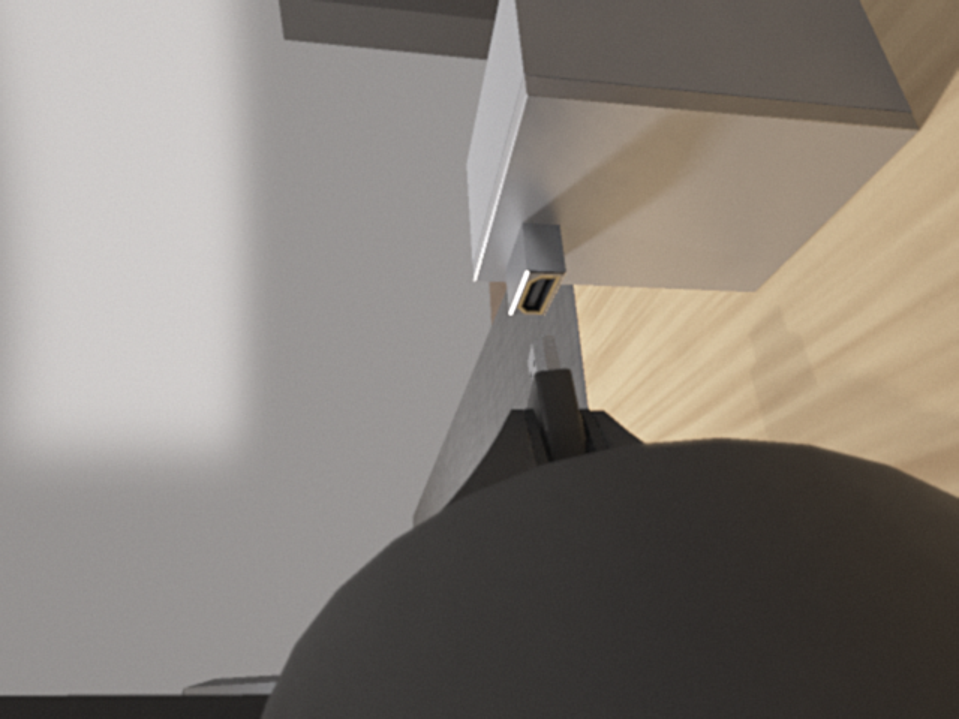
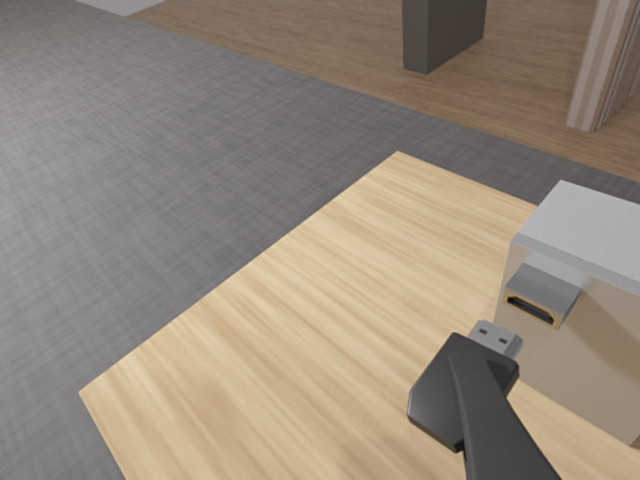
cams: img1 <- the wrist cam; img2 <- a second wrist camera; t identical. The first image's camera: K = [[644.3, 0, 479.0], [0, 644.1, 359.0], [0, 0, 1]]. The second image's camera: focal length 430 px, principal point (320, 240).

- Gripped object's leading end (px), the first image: (539, 351)
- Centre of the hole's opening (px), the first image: (536, 295)
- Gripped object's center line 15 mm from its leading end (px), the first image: (551, 415)
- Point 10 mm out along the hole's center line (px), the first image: (540, 335)
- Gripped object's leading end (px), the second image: (500, 330)
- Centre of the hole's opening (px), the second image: (530, 308)
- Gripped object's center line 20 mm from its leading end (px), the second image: (465, 381)
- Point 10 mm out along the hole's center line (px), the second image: (514, 330)
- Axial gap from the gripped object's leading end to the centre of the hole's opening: 12 mm
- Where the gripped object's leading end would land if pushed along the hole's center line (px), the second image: (519, 304)
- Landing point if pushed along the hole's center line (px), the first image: (534, 303)

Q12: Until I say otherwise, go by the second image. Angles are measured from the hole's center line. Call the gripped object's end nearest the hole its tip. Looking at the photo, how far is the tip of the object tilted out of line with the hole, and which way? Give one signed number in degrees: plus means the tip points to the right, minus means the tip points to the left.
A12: -2°

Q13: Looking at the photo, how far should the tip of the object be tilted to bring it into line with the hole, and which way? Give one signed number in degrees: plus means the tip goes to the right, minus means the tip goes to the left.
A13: 2°

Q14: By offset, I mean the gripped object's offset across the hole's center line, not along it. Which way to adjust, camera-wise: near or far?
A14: Near.

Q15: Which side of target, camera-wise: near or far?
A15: Far.

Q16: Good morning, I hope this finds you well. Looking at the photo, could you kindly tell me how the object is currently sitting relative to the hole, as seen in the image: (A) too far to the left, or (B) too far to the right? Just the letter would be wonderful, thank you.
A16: A

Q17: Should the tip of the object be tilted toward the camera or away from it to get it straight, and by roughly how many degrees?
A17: Away from the camera, 4°

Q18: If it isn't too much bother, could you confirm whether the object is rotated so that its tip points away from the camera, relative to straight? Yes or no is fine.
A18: No

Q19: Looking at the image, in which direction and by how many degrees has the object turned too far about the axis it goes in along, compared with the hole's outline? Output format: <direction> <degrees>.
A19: counterclockwise 8

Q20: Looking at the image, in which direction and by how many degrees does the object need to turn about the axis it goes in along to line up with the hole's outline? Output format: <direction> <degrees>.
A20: clockwise 8

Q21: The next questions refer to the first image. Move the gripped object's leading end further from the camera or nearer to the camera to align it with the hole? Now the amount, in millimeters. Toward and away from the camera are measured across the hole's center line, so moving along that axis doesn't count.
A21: 3 mm nearer

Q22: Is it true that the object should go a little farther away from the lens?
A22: No
